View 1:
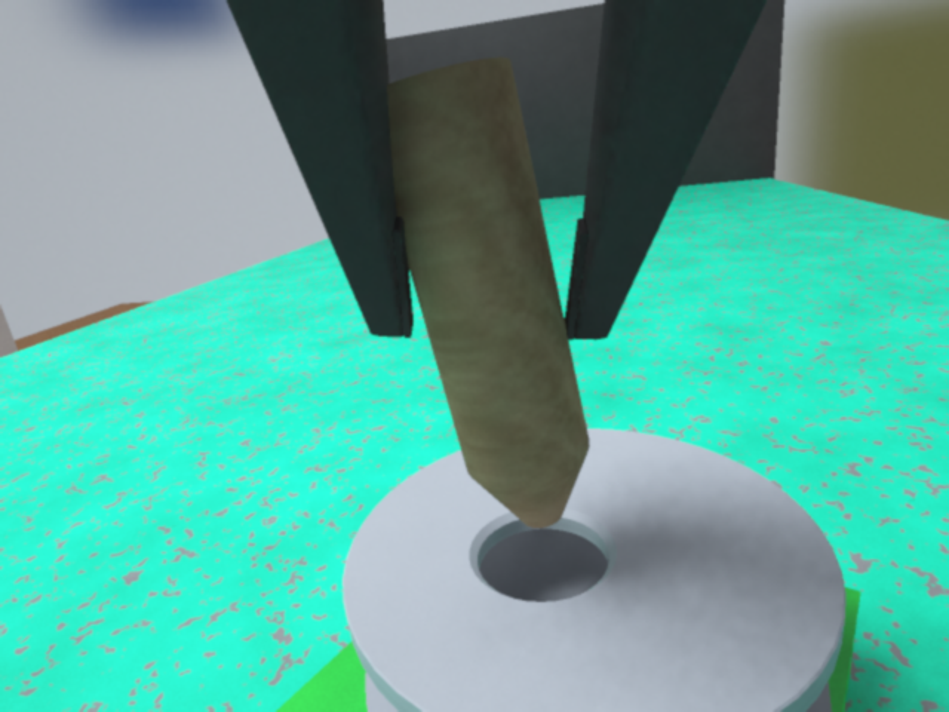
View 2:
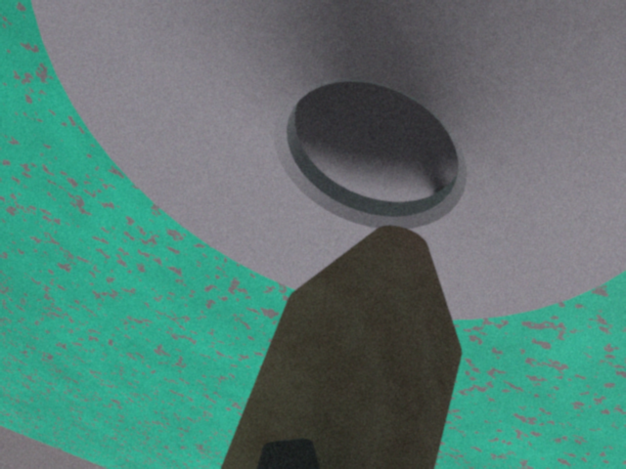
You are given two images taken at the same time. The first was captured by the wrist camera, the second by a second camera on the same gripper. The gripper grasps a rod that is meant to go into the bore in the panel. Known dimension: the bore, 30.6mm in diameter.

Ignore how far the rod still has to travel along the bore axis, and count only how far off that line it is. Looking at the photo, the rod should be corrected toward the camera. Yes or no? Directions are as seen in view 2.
No

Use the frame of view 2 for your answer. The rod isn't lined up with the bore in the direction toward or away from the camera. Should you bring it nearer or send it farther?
Farther

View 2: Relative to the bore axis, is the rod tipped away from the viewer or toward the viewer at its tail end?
away

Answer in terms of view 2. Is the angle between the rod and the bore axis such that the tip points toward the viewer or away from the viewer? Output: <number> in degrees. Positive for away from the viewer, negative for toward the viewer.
-8

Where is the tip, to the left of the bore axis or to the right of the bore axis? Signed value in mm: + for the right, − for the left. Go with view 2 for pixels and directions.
9.7

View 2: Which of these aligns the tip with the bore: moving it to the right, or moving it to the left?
left
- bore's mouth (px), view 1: (541,548)
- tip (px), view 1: (542,515)
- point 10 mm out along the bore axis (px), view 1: (538,512)
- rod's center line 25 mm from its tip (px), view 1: (515,407)
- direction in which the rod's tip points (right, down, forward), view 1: [0.24, 0.92, 0.31]
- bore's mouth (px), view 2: (366,162)
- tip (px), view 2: (400,241)
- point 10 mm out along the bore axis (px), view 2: (348,203)
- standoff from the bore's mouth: 16.4 mm
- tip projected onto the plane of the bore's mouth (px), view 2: (426,167)
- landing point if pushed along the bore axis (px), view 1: (547,579)

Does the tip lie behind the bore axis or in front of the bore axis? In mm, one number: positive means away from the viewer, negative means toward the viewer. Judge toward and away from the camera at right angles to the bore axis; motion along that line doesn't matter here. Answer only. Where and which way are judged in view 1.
-10.5

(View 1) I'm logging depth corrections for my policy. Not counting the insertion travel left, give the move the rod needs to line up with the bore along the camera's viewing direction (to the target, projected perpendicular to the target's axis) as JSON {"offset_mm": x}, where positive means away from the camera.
{"offset_mm": 10.5}
